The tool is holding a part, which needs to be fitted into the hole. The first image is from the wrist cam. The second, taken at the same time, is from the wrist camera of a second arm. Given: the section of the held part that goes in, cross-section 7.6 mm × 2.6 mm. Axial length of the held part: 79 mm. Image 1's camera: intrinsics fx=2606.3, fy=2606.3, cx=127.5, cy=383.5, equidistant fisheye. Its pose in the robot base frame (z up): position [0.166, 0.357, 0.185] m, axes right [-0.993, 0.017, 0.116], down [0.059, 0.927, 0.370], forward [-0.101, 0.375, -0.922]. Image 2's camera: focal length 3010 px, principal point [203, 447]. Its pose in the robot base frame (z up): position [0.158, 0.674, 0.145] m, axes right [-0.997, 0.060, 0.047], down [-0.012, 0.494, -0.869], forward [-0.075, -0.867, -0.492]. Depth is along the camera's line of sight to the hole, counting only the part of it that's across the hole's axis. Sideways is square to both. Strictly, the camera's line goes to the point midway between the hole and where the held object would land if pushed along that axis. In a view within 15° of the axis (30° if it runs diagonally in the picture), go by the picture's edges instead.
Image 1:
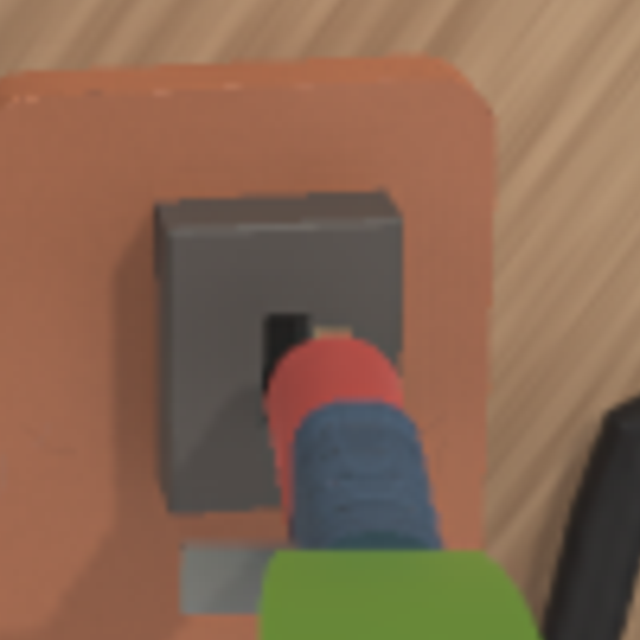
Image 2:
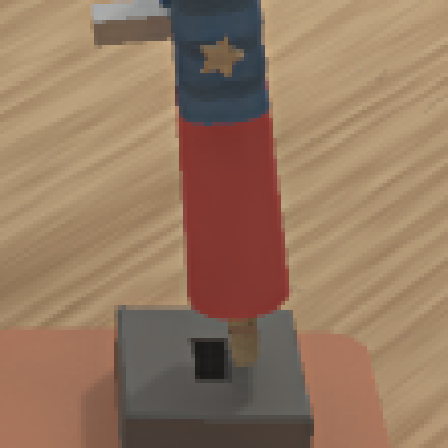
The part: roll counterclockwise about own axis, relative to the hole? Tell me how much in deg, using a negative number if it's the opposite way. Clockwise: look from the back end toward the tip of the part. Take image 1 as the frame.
-1
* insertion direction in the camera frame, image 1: [-0.12, -0.37, 0.92]
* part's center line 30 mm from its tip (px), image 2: [218, 52]

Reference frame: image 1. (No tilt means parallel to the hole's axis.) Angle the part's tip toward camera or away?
toward

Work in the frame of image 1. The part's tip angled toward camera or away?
away

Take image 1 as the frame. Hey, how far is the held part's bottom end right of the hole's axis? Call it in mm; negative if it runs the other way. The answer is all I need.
2.8

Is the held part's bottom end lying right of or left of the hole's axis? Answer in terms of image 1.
right
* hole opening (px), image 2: [211, 359]
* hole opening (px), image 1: [286, 370]
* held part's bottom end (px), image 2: [244, 351]
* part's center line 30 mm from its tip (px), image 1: [357, 548]
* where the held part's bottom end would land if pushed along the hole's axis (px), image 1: [327, 365]
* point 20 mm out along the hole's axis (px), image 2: [222, 163]
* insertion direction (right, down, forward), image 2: [-0.05, 0.87, 0.49]
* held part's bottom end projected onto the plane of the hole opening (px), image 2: [243, 358]
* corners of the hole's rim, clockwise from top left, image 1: [264, 319], [308, 316], [307, 421], [264, 424]

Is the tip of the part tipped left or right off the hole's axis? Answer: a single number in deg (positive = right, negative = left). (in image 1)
7

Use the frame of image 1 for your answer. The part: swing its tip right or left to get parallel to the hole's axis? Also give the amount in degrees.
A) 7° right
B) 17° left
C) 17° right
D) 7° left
D
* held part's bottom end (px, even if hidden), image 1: [329, 369]
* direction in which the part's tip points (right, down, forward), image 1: [0.01, -0.37, 0.93]
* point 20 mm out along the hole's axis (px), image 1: [339, 483]
